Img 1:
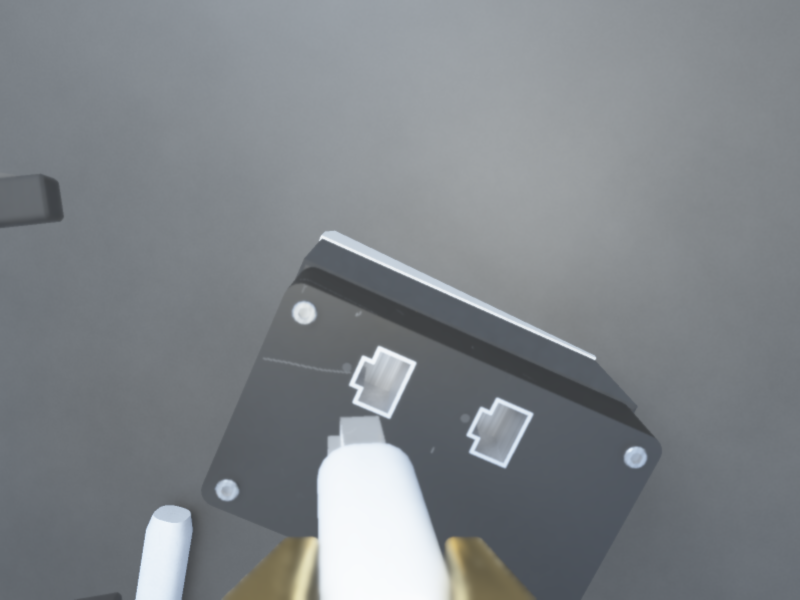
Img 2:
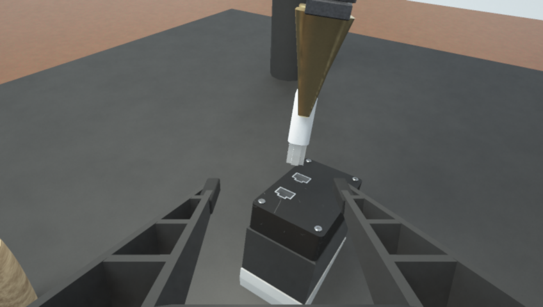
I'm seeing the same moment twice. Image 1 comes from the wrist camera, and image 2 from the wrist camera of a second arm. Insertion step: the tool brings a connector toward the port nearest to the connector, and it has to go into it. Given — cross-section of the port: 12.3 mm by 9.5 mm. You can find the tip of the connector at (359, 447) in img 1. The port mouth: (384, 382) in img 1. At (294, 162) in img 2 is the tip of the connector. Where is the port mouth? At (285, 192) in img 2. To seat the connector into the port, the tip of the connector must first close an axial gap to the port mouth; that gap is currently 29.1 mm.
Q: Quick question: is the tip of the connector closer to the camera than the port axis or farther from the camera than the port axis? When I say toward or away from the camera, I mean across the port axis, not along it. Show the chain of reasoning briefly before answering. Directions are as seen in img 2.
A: Img 2: tip at (294, 162), port at (285, 192)
Img 1: tip at (359, 447), port at (384, 382)
Let g be the gap along the axis, d the offset away from img 2's camera, and s the offset to the right in img 2
s ≈ 2.6 mm
In img 2 it looks 21.8 mm out along the axis: 0.82 g + 0.57 d = 21.8
In img 1 it looks -3.5 mm across the axis (right is positive): 1.0 d + 0.04 s = -3.5
Solving: g = 29.1 mm, d = -3.6 mm
Answer: Closer
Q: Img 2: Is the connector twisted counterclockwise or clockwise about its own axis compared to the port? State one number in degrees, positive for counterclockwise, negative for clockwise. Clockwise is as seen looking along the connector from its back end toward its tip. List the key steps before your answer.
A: Across its tip, its midline runs from (286, 161) to (303, 163)
Matched to the port, that would run from (287, 159) to (302, 165)
So it's rolled about 24° counterclockwise
Answer: 24
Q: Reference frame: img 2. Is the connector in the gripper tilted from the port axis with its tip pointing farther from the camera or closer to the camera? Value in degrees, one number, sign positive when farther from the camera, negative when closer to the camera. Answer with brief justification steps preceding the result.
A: If it were straight, the connector would be seen about 61° from end-on
It's seen about 68° from end-on
Its back end leans 68 - 61 = 7° farther from the camera, so its tip points closer to the camera
Answer: -7
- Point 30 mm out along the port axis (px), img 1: (380, 436)
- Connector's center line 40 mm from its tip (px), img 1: (380, 575)
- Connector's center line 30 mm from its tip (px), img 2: (302, 120)
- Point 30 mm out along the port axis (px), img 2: (291, 158)
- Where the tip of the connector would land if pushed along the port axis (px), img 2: (288, 196)
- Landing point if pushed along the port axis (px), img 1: (367, 393)
